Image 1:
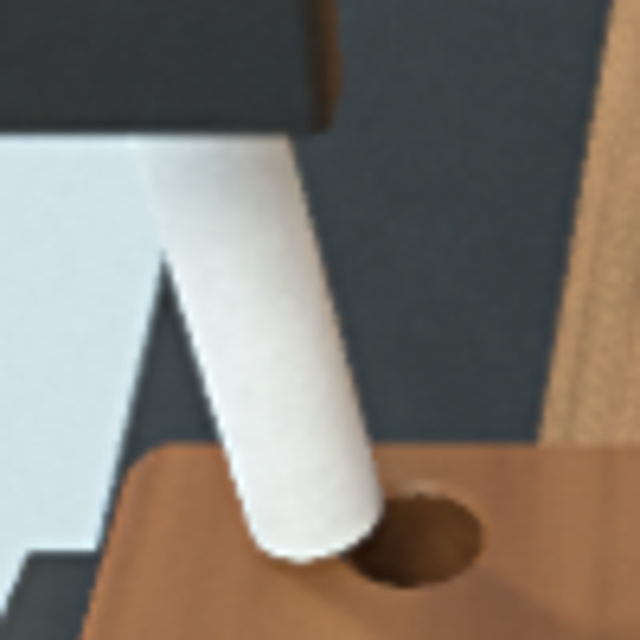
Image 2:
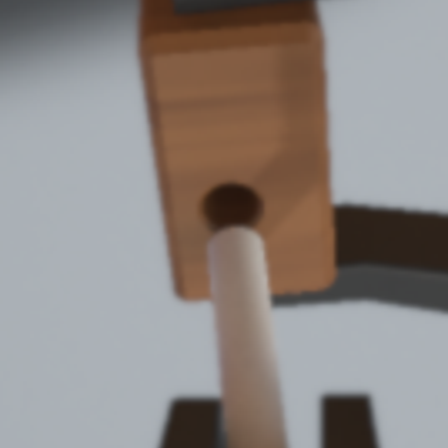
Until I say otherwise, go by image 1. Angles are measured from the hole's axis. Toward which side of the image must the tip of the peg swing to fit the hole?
Left
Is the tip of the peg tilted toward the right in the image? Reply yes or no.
yes
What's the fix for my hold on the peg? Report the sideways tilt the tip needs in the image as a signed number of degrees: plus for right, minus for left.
-7°
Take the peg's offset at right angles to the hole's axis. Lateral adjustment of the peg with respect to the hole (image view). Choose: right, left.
Right
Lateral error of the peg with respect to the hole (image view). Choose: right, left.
Left
